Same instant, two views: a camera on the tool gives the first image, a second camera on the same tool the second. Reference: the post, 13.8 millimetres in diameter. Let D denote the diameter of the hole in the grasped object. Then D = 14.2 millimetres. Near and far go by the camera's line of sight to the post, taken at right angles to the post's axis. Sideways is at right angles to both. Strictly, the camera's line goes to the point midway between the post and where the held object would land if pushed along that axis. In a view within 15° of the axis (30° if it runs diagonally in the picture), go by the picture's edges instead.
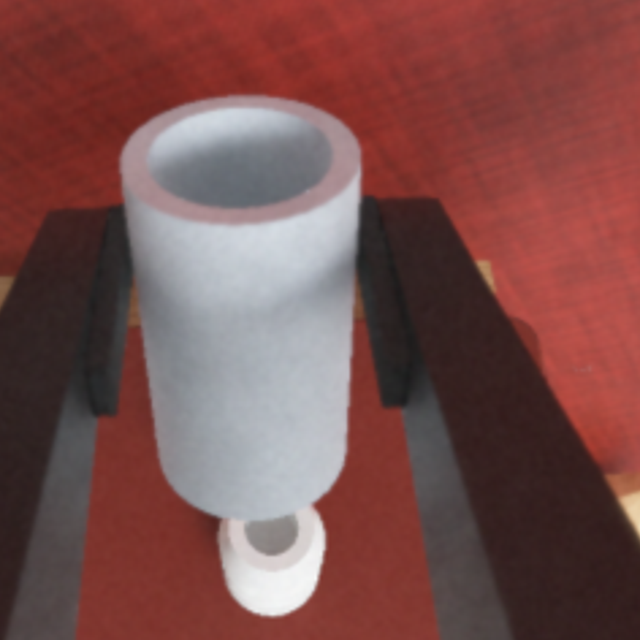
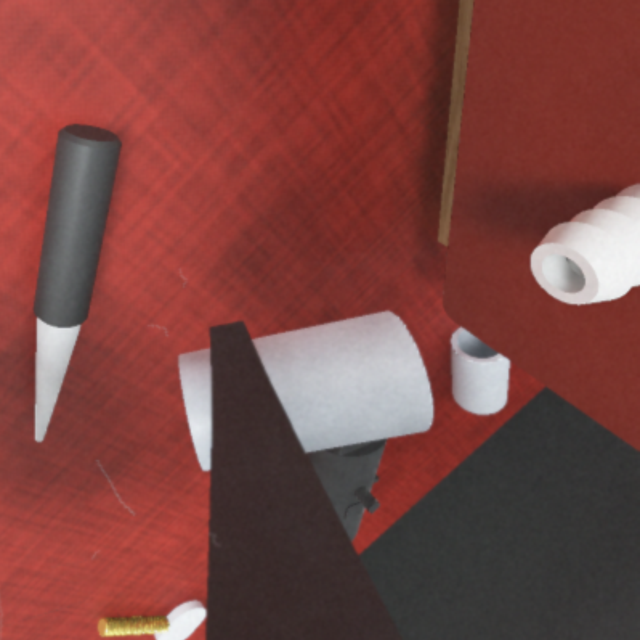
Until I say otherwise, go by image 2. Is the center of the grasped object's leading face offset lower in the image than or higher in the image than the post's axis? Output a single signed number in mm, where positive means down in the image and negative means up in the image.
+1.0
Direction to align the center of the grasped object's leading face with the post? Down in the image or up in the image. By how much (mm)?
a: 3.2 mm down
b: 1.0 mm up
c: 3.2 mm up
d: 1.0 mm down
b
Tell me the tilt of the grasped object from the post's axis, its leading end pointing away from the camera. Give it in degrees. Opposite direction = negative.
-11
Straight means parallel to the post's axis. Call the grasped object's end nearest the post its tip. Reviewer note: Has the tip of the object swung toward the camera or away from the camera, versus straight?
The tip has swung 11° toward the camera.
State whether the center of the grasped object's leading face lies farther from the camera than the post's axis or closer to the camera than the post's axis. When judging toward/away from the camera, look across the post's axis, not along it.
farther
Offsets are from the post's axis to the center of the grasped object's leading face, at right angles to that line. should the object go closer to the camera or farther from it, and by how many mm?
closer to the camera, 1.9 mm
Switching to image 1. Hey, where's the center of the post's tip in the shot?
x=271, y=527
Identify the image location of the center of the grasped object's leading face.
x=251, y=444
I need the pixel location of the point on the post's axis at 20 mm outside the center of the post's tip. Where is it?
x=272, y=478
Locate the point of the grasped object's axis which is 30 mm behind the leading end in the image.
x=241, y=193
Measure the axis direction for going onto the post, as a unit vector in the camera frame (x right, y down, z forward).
[0.04, 0.51, 0.86]
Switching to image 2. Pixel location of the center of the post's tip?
x=562, y=273
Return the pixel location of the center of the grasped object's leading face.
x=405, y=369
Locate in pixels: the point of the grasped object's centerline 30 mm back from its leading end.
x=213, y=406
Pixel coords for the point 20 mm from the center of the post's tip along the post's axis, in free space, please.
x=463, y=329
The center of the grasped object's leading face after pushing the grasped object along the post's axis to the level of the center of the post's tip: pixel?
x=559, y=283
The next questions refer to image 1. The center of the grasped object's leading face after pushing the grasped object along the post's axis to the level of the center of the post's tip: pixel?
x=254, y=527
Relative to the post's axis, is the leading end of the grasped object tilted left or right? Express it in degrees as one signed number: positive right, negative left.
+1
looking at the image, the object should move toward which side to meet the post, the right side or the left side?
the right side
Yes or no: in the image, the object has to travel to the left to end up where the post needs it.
No
